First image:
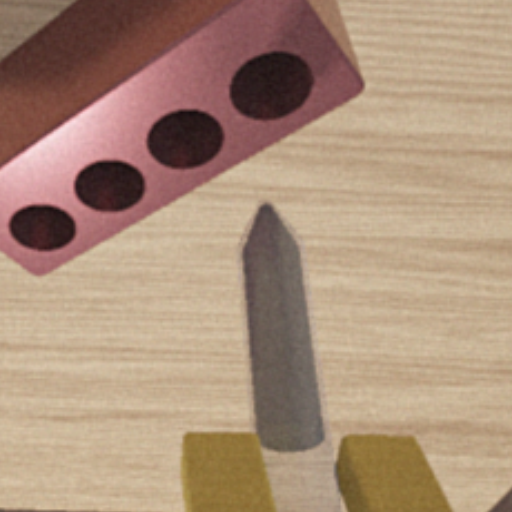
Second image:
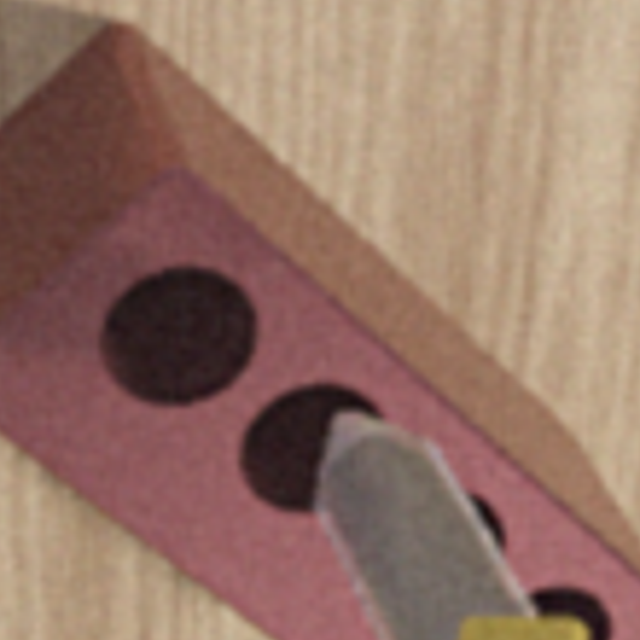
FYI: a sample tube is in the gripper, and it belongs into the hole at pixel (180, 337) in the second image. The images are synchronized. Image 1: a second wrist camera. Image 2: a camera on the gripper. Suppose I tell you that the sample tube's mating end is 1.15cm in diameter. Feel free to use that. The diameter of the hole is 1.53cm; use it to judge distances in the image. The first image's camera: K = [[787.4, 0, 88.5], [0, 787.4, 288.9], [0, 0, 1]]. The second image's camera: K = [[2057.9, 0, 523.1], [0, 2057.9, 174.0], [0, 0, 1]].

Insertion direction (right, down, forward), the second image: [-0.30, -0.40, 0.87]
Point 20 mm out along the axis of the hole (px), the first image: [286, 159]
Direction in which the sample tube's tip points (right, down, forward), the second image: [-0.36, -0.42, 0.84]
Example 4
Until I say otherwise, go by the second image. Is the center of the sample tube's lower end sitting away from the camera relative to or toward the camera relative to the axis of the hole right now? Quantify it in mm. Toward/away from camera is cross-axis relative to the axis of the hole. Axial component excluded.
Away, 4.5 mm
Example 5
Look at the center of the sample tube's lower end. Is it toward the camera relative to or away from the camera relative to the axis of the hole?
Away
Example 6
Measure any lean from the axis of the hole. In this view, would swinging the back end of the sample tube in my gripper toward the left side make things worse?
No
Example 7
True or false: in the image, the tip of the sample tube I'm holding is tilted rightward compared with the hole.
False
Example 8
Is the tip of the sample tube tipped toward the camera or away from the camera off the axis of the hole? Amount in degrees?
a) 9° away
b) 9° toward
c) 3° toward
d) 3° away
c
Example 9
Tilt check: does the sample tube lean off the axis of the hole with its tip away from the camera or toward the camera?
Toward
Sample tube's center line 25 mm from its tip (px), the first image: [277, 318]
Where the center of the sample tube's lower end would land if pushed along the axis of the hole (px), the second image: [305, 332]
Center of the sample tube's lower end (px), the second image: [347, 426]
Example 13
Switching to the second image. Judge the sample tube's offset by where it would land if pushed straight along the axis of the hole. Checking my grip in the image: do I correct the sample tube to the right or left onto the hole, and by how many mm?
Left, 11.3 mm
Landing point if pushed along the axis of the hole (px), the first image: [253, 139]
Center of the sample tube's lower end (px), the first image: [265, 204]
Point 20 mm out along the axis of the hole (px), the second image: [216, 444]
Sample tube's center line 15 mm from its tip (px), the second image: [398, 519]
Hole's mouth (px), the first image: [270, 87]
